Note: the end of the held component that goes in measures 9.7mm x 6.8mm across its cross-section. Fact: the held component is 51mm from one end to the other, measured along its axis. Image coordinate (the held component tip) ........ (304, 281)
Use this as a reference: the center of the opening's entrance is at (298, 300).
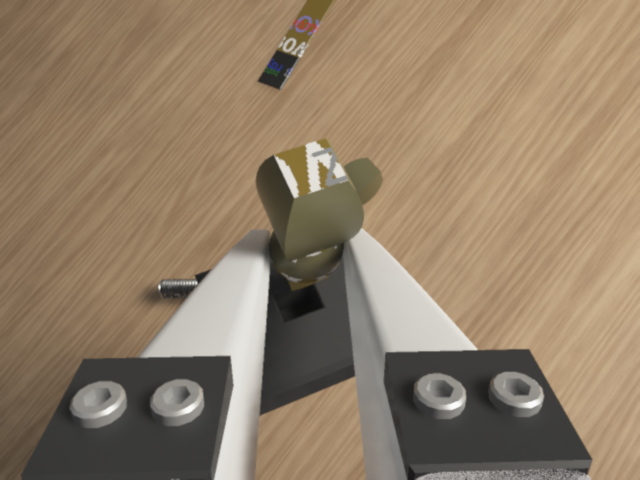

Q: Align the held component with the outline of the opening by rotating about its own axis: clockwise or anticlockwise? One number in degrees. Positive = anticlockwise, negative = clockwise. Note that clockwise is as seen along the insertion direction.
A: 0

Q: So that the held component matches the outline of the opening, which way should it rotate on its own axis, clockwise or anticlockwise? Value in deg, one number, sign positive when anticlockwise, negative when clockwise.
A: 0

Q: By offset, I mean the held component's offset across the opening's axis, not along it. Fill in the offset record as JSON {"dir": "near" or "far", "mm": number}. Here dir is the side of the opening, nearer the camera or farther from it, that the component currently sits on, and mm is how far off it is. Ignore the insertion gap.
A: {"dir": "far", "mm": 3.9}

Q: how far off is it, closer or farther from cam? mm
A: farther, 3.9 mm

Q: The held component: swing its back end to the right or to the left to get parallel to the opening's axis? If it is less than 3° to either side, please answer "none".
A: none

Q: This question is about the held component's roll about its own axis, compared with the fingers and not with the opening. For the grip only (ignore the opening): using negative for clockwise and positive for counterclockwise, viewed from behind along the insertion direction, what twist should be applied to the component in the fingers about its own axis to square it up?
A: -21°

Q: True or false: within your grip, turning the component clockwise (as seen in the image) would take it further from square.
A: False

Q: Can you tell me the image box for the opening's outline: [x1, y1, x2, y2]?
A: [273, 280, 323, 321]

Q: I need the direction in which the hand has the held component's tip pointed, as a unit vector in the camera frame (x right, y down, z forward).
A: [-0.05, 0.47, 0.88]

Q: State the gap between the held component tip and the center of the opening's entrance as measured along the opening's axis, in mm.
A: 3.6 mm

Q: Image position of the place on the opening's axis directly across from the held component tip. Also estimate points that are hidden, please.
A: (298, 295)

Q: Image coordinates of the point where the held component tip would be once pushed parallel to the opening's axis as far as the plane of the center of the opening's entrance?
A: (304, 287)

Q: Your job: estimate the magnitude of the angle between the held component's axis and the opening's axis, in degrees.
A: 0°
